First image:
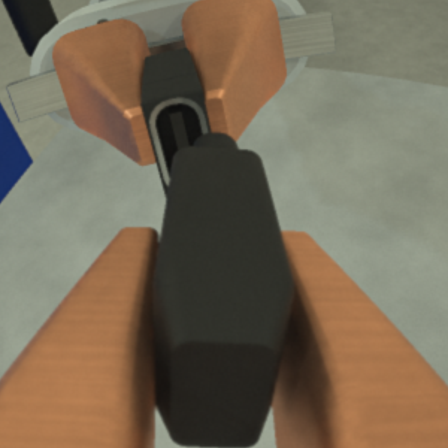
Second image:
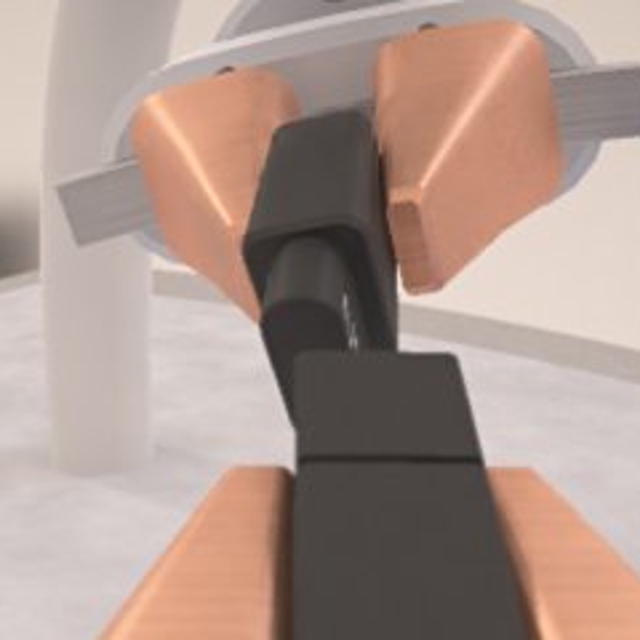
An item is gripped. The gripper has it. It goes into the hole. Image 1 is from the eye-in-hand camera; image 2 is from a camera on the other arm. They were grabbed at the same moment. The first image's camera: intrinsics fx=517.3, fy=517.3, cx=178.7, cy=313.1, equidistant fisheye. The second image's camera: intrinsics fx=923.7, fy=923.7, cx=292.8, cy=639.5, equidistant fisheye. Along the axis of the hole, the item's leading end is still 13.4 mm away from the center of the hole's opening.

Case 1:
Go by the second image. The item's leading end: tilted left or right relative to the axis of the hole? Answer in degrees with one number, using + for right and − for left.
-5

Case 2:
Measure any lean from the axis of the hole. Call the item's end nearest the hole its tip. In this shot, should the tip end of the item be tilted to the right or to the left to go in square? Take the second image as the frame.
It should be tilted to the right.

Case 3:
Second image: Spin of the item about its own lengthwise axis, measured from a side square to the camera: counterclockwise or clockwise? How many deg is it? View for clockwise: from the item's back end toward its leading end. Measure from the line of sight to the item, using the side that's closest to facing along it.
Clockwise, 19°

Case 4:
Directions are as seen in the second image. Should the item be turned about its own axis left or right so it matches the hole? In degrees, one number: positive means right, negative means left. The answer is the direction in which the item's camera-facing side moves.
14

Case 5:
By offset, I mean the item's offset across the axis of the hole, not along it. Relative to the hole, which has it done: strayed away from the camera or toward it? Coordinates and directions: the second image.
away

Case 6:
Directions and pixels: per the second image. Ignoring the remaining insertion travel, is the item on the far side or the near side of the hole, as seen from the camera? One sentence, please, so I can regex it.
It is on the far side.

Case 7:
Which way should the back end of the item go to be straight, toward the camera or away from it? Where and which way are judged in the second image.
Away from the camera, by 3°.

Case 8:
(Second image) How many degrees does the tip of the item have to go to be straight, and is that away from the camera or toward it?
3°, toward the camera
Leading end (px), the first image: (213, 180)
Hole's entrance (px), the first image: (183, 147)
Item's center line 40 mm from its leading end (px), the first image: (218, 362)
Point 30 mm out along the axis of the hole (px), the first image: (195, 237)
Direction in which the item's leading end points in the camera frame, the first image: [0.05, -0.61, 0.79]
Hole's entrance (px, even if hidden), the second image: (371, 466)
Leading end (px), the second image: (315, 376)
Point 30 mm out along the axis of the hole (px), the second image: (351, 277)
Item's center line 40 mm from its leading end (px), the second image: (336, 181)
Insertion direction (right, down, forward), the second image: [0.00, 0.75, -0.66]
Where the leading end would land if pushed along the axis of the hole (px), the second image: (318, 477)
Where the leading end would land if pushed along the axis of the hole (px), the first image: (205, 148)

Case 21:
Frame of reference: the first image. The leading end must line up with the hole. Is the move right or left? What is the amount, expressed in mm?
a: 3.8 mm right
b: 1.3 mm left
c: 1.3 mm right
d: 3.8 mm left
d

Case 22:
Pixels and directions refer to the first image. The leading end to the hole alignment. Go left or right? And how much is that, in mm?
Left, 3.8 mm

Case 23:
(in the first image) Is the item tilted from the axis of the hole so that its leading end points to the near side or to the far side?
Far side

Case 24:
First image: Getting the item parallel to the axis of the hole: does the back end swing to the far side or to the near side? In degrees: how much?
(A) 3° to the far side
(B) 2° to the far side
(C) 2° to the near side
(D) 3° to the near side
A

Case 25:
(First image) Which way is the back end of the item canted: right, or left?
It's canted left.
